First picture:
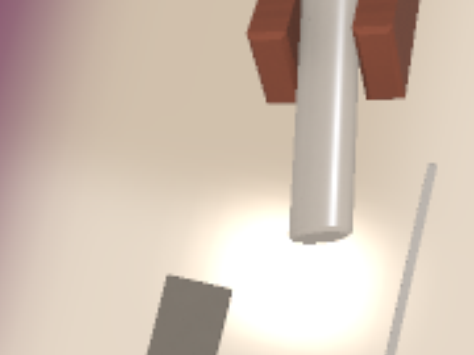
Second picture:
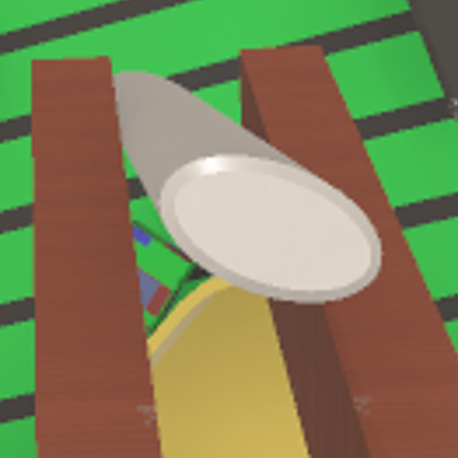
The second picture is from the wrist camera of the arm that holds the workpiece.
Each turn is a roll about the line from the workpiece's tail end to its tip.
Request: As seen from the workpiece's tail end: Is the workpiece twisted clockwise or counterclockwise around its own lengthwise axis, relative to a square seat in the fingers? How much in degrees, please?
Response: Clockwise, 21°
